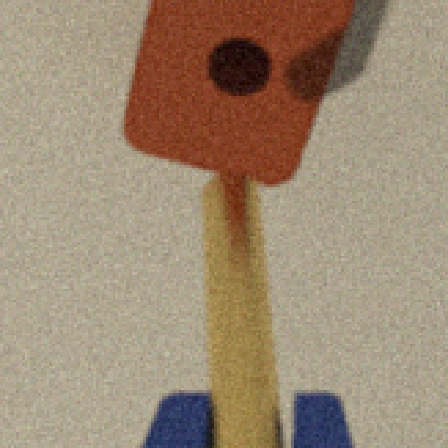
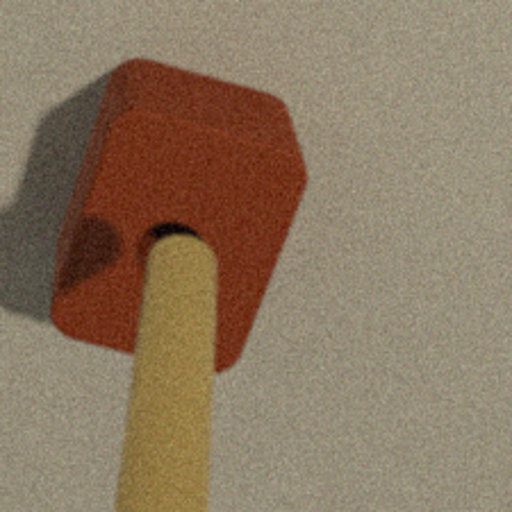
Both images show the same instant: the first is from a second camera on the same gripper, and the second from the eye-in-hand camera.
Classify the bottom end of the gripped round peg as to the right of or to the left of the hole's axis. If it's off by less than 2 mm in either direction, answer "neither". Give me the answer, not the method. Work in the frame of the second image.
neither

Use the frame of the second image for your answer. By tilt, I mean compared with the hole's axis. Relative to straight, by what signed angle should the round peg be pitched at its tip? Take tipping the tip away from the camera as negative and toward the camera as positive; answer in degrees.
-2°

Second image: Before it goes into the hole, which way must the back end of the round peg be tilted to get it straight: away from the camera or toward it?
The back end must be tilted 2° toward the camera.

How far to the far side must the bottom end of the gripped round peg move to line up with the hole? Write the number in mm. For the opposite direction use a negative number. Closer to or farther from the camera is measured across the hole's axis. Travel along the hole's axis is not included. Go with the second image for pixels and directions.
8.8

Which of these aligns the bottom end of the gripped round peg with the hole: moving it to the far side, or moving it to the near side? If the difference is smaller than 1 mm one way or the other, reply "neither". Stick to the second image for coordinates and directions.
far side
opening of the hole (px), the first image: (239, 67)
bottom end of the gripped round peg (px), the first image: (230, 198)
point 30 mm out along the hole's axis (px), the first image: (227, 192)
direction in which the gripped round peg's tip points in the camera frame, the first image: [-0.09, -0.64, 0.76]
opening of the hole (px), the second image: (170, 252)
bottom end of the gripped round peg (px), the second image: (181, 266)
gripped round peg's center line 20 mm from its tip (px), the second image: (171, 387)
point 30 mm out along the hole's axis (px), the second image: (180, 407)
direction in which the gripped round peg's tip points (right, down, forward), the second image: [0.11, -0.35, 0.93]
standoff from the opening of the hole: 17.8 mm
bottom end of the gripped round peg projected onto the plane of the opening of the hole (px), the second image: (175, 188)
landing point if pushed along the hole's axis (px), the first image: (237, 125)
